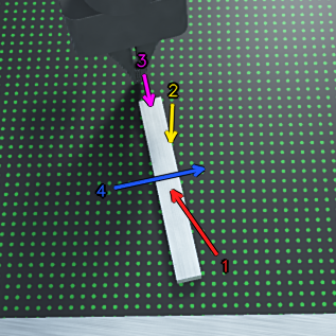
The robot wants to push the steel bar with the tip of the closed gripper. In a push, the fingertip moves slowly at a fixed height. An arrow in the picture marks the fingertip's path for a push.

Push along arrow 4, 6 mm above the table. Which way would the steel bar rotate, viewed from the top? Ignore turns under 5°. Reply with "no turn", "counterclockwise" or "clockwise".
clockwise
